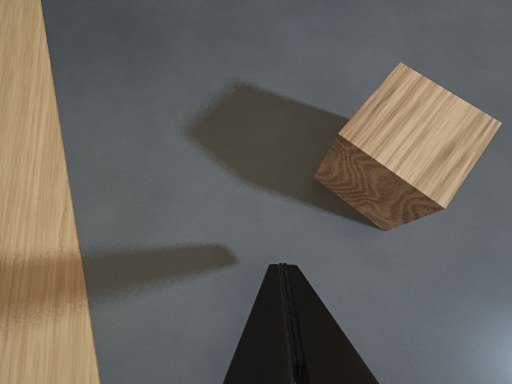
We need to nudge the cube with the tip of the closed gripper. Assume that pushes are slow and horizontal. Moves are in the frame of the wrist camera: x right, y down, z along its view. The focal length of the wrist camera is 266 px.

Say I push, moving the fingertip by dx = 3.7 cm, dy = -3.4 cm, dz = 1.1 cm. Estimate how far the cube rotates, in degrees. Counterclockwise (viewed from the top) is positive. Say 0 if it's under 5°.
0

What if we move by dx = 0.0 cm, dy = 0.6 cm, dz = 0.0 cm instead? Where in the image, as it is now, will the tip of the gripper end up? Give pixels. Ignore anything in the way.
(282, 287)
